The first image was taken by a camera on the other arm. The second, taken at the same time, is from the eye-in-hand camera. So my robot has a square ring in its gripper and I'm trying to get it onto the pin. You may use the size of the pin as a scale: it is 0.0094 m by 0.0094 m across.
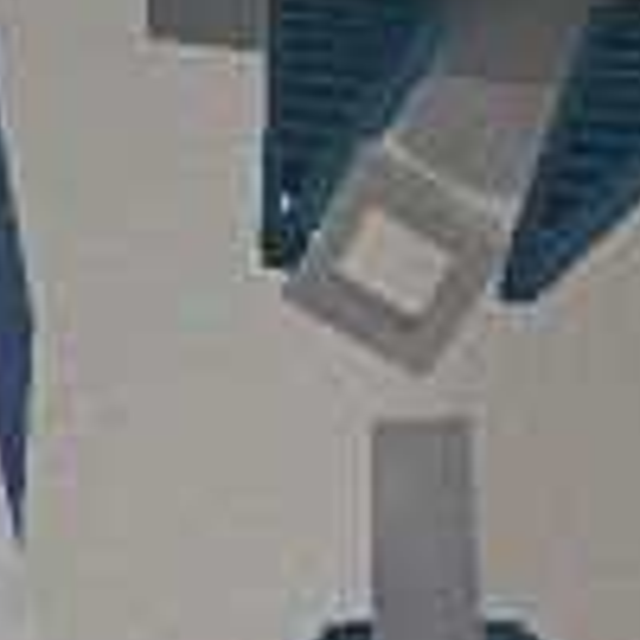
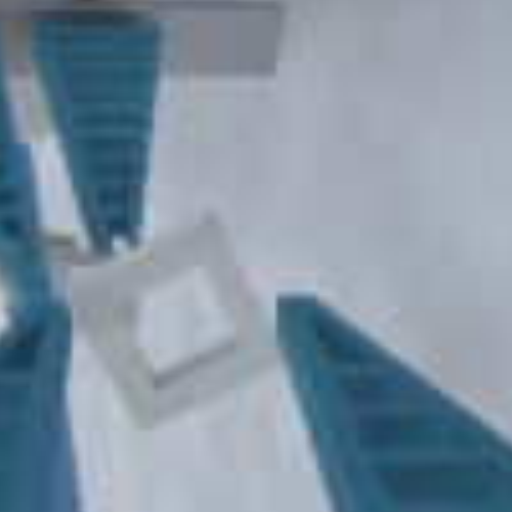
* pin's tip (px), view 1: (419, 443)
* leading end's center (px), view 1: (391, 275)
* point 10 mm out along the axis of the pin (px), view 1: (417, 373)
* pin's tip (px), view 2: (110, 299)
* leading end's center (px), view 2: (174, 315)
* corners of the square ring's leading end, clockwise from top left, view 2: (62, 283), (212, 206), (283, 346), (139, 416)
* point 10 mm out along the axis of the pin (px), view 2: (125, 306)
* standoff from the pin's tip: 25.1 mm
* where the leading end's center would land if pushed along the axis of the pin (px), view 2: (127, 296)
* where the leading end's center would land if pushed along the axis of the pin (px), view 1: (394, 441)
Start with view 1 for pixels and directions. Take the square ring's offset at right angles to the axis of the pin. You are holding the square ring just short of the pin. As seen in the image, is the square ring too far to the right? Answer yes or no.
No
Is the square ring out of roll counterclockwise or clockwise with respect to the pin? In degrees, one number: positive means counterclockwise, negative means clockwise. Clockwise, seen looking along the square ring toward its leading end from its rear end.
28.0
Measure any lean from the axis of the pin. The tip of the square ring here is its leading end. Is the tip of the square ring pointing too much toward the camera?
Yes
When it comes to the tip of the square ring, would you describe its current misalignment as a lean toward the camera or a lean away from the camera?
Toward
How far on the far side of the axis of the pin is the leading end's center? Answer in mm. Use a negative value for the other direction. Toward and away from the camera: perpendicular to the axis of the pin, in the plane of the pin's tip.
-0.4
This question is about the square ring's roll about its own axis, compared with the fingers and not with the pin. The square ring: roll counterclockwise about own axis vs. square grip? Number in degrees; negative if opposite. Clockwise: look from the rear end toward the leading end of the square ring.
26.4
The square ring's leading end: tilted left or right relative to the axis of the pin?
left
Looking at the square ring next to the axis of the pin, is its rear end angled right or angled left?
right
